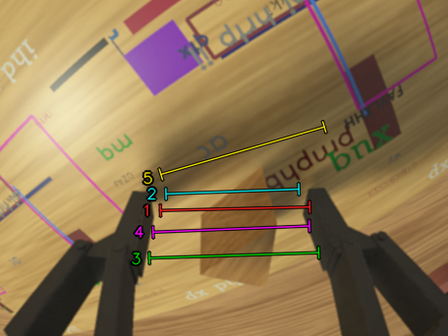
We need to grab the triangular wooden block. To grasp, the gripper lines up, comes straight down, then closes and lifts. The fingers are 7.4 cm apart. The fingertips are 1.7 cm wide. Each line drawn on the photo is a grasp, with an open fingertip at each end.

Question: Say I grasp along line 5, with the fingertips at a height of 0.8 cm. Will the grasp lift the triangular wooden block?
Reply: No
